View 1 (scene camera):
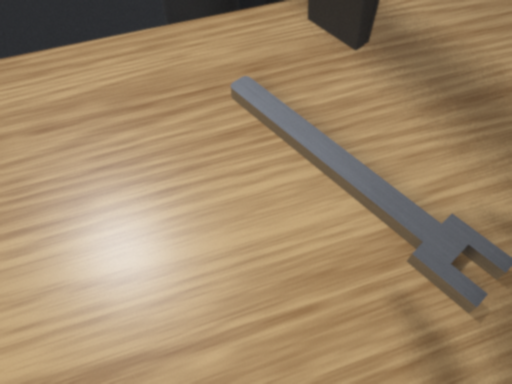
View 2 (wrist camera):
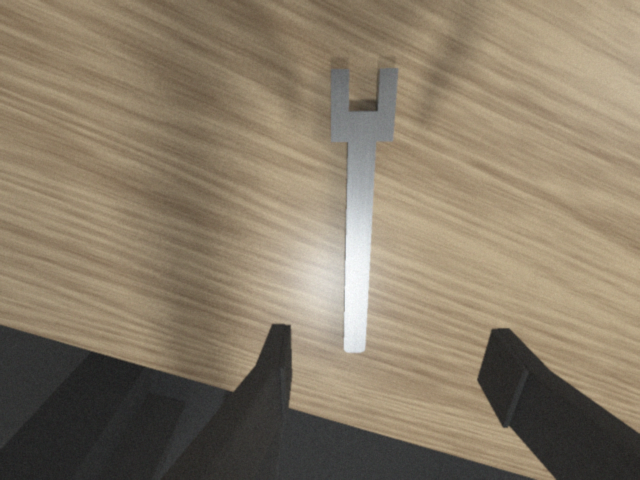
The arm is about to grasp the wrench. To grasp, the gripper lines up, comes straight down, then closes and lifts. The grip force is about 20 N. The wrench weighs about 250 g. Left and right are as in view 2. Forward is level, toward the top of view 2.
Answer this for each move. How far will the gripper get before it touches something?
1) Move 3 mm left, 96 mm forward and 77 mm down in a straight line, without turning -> All the way
